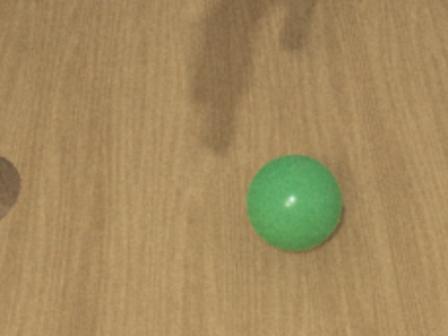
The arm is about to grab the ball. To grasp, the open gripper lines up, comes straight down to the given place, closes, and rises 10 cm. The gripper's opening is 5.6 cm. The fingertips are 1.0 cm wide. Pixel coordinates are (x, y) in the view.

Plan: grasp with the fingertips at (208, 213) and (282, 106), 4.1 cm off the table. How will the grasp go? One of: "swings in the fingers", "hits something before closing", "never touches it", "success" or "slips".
never touches it
